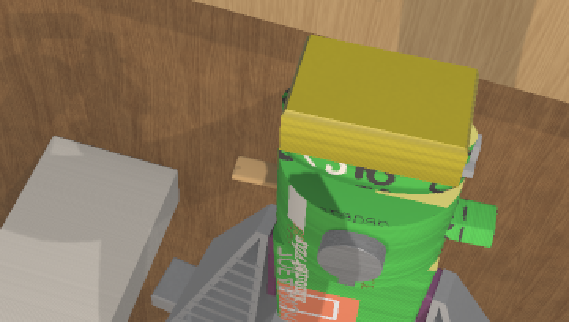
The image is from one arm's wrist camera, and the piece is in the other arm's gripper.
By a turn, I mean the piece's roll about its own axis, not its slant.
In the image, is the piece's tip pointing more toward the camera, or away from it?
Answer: toward
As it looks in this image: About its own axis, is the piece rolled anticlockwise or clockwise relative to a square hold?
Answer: anticlockwise
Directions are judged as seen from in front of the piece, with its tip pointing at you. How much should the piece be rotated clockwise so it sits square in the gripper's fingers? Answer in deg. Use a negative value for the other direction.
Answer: +10
